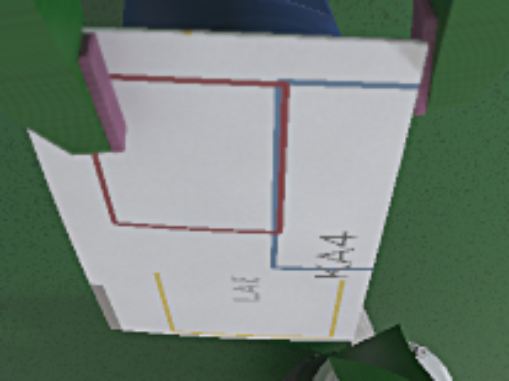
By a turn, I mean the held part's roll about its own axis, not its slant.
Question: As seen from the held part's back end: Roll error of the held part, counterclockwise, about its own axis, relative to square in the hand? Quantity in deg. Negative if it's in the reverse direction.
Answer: -7

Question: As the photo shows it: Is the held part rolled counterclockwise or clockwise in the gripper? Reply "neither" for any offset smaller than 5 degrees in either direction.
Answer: Clockwise

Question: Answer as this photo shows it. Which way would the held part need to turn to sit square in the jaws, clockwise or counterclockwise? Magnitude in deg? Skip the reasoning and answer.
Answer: Counterclockwise, 7 degrees
